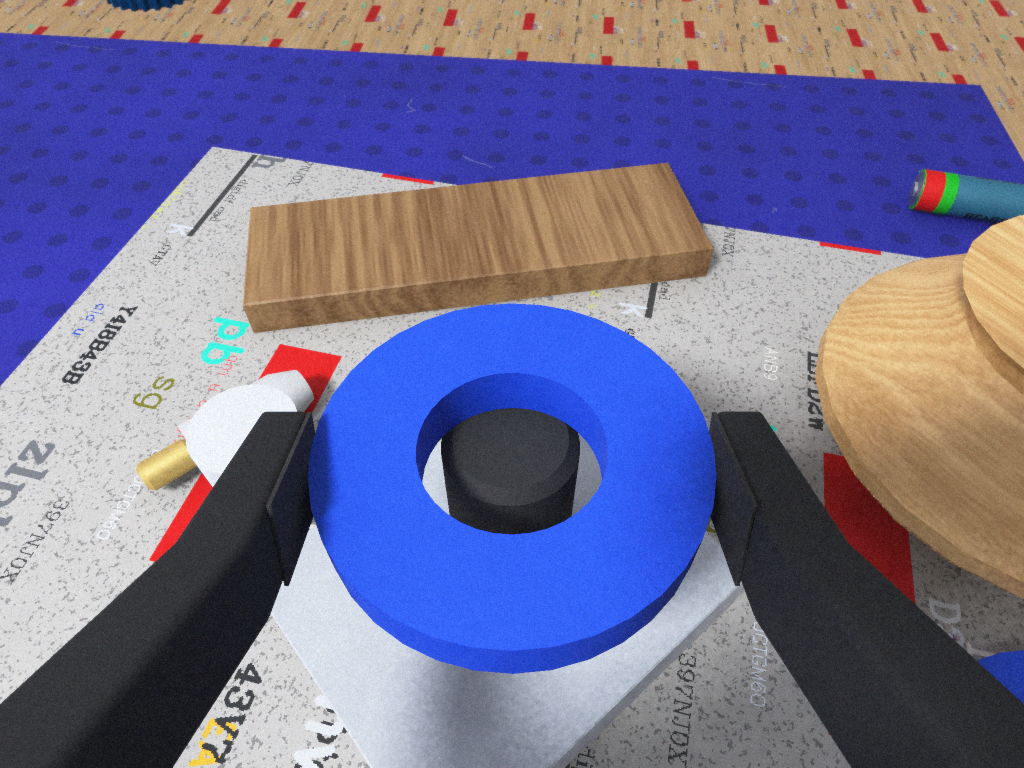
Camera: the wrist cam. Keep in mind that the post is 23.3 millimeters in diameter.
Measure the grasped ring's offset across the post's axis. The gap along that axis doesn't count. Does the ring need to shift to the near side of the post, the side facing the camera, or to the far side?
far
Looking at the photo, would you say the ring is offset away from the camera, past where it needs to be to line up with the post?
No
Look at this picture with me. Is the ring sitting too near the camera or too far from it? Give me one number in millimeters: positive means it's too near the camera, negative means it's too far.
+8.4 mm
